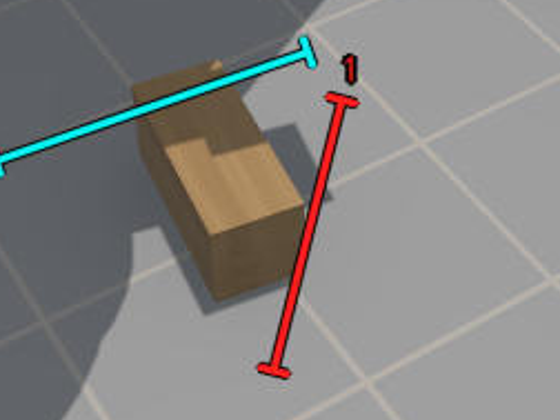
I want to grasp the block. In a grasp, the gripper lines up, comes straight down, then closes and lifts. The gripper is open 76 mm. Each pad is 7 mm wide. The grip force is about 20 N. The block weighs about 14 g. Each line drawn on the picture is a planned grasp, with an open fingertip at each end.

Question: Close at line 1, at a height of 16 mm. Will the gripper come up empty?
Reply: Yes.
